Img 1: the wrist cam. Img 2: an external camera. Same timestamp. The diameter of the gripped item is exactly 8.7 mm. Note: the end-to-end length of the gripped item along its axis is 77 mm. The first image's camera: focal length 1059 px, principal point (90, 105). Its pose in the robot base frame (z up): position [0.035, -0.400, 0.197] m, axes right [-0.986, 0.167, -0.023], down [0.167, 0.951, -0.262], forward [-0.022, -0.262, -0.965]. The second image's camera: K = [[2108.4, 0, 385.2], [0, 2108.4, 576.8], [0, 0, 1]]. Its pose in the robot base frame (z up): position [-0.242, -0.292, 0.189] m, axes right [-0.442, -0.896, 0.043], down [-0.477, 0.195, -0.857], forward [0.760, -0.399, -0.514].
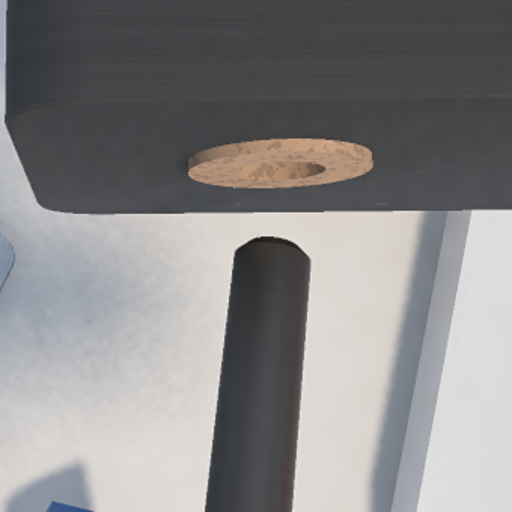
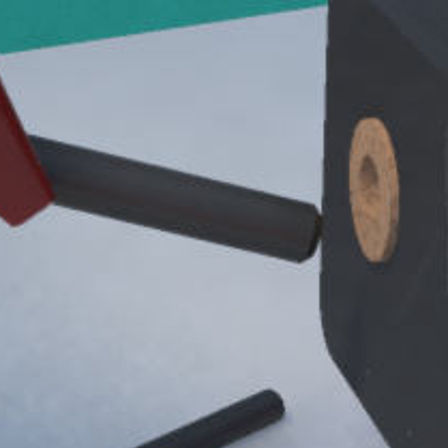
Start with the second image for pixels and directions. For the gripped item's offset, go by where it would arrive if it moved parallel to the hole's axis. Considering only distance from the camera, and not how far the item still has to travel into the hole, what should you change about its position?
Move it closer to the camera
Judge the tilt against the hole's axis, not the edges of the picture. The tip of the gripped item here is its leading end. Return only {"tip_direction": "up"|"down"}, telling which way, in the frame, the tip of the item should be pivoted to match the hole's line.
{"tip_direction": "up"}
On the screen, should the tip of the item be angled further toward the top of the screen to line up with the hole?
Yes
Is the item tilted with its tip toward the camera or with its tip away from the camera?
It's tilted 4° with its tip toward the camera.
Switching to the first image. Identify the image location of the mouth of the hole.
(279, 171)
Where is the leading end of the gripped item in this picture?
(273, 247)
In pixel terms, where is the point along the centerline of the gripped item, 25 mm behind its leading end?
(252, 470)
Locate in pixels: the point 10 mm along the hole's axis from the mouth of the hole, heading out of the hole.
(284, 261)
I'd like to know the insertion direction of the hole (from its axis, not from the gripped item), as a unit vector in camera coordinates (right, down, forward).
[-0.01, -0.96, 0.26]
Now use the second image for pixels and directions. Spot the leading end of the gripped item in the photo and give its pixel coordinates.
(316, 236)
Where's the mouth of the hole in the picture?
(369, 190)
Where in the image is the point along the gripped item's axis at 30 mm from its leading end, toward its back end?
(110, 186)
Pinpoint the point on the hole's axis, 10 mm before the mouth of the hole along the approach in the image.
(301, 195)
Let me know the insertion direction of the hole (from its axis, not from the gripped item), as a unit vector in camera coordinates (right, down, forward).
[0.96, -0.12, 0.27]
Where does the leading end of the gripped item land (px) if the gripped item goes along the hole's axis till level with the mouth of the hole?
(367, 232)
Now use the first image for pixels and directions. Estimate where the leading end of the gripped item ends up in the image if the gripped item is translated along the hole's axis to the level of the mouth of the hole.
(270, 182)
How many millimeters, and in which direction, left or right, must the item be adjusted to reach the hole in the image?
1.1 mm, right
